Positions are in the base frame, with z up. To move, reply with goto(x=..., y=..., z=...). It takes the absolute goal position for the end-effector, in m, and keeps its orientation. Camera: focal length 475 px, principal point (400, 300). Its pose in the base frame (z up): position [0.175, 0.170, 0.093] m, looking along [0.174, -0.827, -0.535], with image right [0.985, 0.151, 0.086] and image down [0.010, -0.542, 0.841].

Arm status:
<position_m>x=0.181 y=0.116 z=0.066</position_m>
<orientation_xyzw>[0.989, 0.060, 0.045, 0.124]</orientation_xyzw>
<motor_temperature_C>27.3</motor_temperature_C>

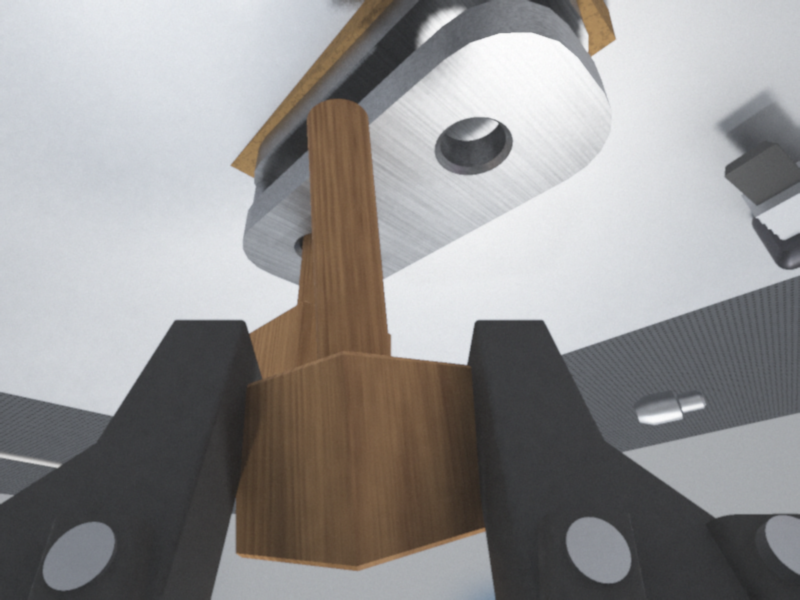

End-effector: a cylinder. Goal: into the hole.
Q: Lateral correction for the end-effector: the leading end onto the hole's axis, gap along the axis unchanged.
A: goto(x=0.203, y=0.113, z=0.067)
